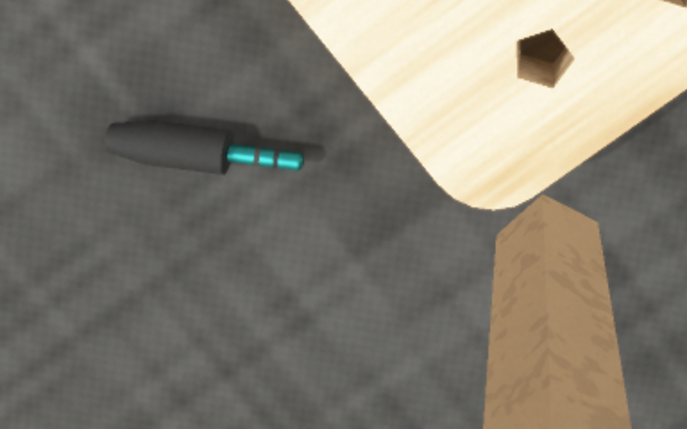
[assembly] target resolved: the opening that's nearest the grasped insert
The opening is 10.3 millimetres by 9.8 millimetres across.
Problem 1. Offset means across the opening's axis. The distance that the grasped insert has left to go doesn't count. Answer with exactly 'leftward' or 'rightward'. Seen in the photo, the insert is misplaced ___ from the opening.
rightward

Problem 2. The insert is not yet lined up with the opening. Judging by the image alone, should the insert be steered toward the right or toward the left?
Toward the left

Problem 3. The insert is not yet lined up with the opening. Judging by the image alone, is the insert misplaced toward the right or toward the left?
Toward the right

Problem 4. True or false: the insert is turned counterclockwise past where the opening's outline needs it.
True
